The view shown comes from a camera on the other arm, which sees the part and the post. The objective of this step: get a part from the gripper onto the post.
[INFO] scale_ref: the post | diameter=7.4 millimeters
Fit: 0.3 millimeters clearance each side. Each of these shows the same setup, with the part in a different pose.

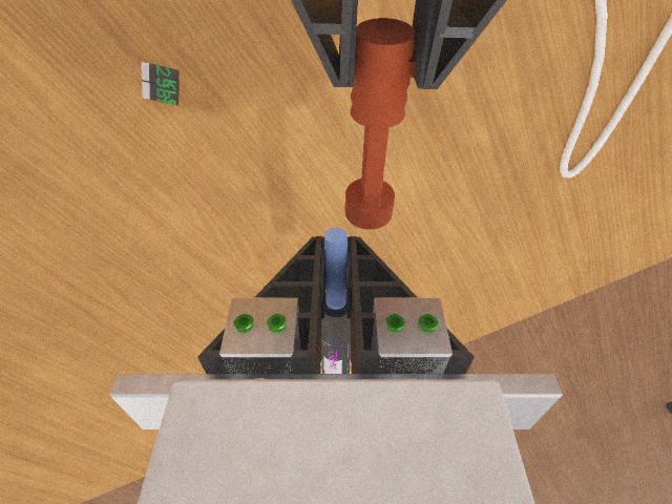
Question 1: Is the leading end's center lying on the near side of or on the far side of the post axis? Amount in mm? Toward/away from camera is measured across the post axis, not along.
7.3 mm to the far side
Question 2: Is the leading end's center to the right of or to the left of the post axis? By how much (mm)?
10.1 mm right
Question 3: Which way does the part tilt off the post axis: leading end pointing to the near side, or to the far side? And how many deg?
9 degrees to the far side
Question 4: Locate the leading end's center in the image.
(368, 212)
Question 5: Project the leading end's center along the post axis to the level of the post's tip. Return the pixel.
(367, 221)

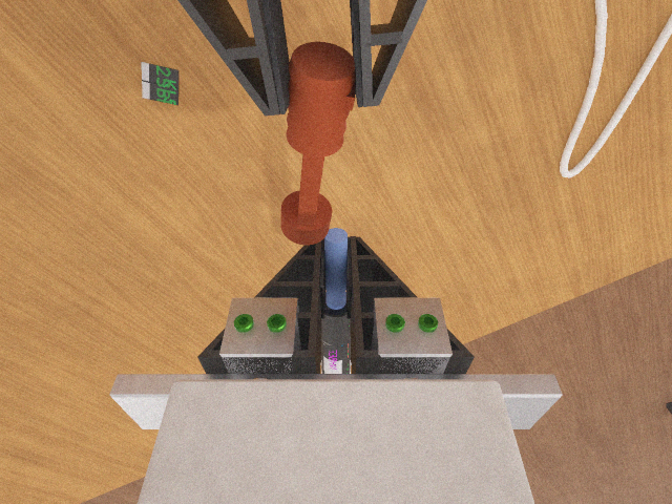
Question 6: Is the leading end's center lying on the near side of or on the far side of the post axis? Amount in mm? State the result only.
1.8 mm to the far side
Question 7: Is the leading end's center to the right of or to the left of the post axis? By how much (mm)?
9.6 mm left
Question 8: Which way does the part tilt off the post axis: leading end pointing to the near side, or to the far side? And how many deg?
15 degrees to the far side
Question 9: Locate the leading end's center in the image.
(305, 225)
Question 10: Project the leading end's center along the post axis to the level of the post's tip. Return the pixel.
(305, 232)

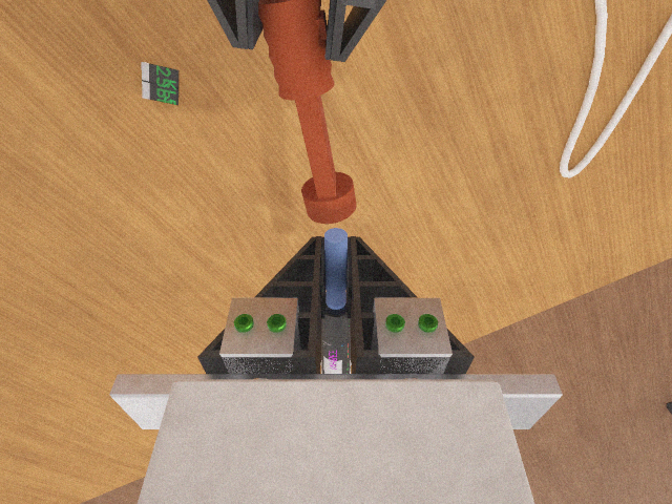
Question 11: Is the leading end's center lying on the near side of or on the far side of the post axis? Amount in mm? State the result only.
1.2 mm to the far side
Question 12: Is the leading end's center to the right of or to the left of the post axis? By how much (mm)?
1.2 mm left
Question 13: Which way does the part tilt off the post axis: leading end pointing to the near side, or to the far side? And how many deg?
0 degrees
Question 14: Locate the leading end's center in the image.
(331, 208)
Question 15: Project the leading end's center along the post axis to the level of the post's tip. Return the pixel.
(332, 233)

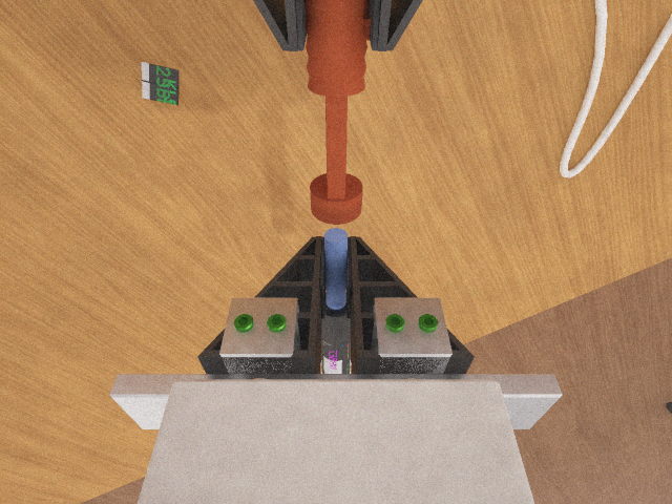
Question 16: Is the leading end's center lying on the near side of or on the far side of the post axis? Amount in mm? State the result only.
0.0 mm
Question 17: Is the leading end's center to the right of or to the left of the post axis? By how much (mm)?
0.1 mm right
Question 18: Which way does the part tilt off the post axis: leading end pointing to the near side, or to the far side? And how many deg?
0 degrees
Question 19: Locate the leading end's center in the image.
(336, 209)
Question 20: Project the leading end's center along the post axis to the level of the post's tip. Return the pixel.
(336, 235)

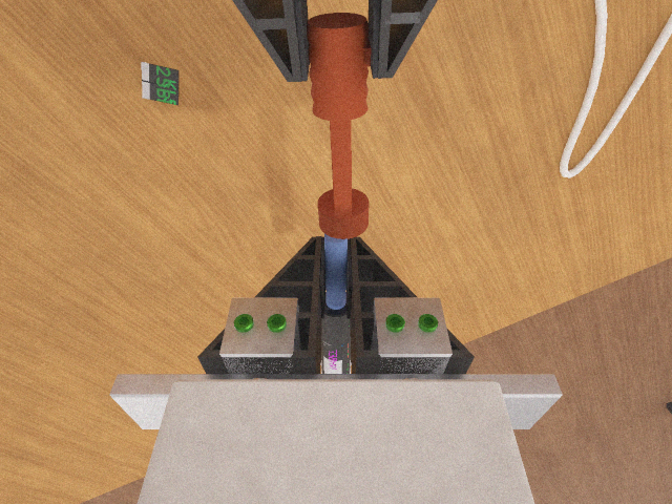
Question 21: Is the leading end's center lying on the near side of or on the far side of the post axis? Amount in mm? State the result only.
0.1 mm to the far side
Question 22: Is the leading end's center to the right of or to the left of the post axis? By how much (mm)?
2.4 mm right
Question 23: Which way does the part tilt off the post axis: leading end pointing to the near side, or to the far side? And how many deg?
1 degree to the far side
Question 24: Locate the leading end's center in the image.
(343, 223)
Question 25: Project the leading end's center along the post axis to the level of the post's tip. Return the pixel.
(343, 235)

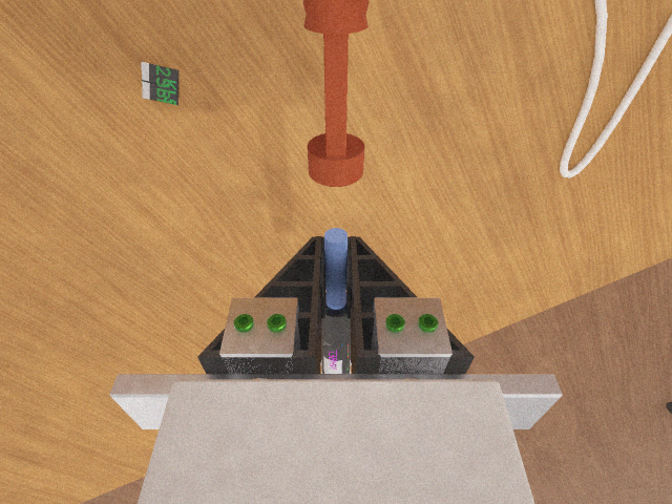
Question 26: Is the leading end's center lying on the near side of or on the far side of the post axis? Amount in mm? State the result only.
0.0 mm
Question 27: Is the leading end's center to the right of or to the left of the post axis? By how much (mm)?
0.0 mm
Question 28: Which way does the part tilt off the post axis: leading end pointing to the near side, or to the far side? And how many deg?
0 degrees
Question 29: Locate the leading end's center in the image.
(335, 172)
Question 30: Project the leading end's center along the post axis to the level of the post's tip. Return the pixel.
(335, 235)

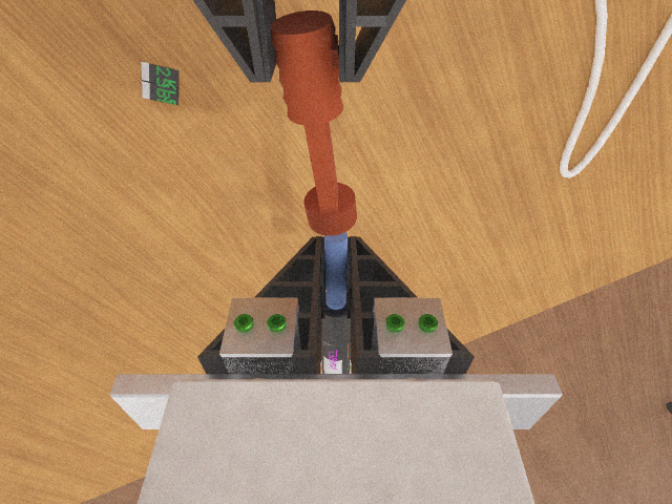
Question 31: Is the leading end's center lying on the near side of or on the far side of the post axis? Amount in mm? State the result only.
1.0 mm to the far side
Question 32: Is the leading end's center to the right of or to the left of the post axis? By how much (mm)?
1.0 mm left
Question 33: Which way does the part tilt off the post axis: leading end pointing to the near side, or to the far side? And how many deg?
6 degrees to the far side
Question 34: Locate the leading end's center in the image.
(332, 218)
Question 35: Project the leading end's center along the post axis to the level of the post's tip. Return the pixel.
(332, 233)

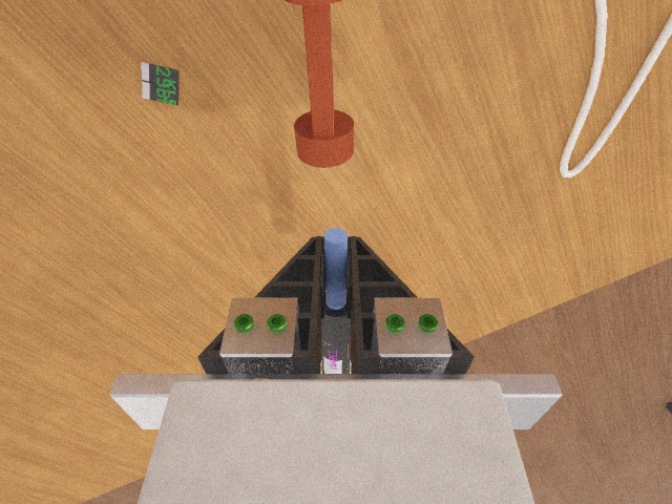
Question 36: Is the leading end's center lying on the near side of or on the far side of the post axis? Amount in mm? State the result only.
0.3 mm to the far side
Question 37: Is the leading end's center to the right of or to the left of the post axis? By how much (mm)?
2.8 mm left
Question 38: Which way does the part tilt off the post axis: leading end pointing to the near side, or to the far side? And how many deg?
4 degrees to the far side
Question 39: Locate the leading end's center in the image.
(325, 151)
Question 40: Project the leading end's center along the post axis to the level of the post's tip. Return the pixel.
(327, 234)
